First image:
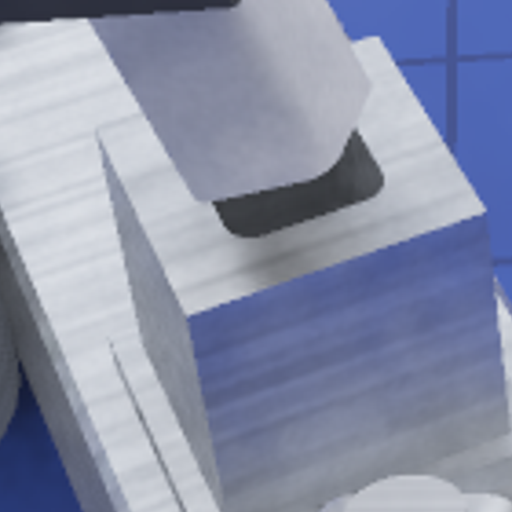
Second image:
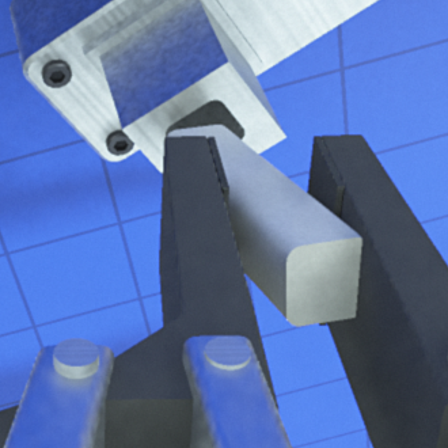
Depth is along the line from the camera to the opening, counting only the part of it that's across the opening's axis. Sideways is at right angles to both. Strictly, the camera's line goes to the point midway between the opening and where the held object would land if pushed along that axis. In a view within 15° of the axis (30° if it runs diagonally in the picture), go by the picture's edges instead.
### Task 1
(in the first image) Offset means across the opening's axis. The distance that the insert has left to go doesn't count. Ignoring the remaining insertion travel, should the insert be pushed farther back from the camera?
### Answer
Yes.
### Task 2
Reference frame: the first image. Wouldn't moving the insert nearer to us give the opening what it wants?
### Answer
No
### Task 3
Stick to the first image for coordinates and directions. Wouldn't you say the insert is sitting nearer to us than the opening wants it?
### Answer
Yes
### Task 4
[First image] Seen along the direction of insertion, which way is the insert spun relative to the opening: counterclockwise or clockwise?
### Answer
It's spun clockwise.
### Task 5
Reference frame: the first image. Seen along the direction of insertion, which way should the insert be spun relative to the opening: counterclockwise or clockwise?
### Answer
It should be spun counterclockwise.
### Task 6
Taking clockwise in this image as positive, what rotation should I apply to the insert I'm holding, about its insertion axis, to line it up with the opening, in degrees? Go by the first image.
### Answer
-36°
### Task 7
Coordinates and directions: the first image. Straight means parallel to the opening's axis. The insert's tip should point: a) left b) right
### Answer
a
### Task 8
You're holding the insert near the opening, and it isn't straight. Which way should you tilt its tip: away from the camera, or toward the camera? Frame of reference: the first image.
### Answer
away
